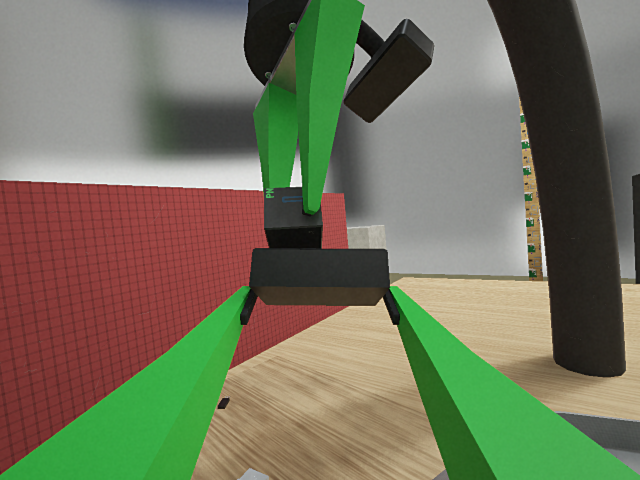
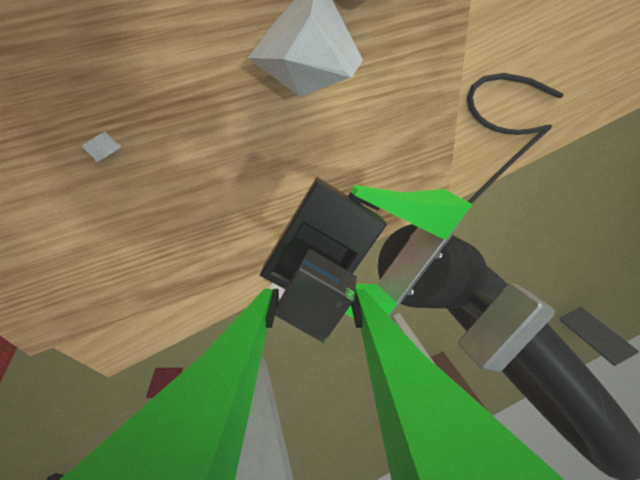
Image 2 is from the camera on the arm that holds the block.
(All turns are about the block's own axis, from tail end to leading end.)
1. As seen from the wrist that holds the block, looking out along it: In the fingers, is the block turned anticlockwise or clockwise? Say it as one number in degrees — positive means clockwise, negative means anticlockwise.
28.7
